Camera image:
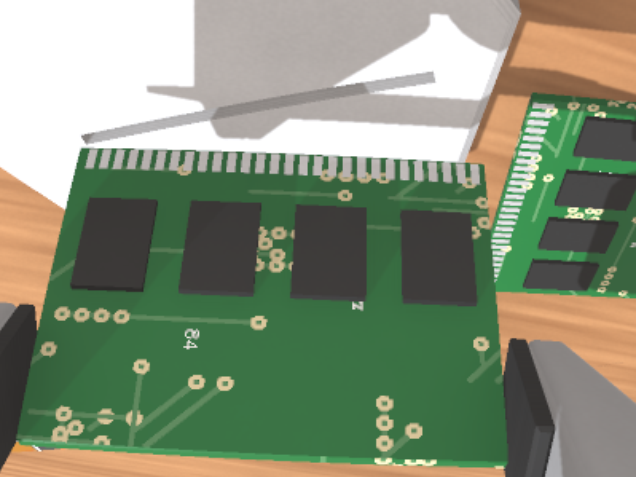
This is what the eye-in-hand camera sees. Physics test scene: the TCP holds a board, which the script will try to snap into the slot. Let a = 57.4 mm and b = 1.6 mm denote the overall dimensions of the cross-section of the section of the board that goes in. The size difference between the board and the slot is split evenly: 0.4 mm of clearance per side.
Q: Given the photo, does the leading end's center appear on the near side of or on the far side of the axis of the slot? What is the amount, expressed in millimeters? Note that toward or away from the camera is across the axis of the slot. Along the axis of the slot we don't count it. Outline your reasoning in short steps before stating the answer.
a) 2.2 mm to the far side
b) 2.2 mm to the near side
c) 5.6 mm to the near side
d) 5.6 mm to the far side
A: Leading end at (280, 156), slot at (248, 107)
Gap along the axis ≈ 14.4 mm
Pushed straight in, it lands at (286, 85)
Its miss has a component of 25.8 px to the near side
Scale that way ≈ 4.6 px/mm
Offset = 25.8 / 4.6 = 5.6 mm
Final answer: c
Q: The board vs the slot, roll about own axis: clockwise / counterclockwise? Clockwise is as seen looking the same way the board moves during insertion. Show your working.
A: Across its leading end, its midline runs from (87, 150) to (477, 166)
Matched to the slot, that would run from (104, 186) to (478, 126)
So it's rolled about 17° clockwise
Final answer: Clockwise
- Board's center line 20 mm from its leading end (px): (271, 273)
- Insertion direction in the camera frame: [0.02, -0.85, 0.53]
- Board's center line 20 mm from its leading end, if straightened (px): (271, 273)
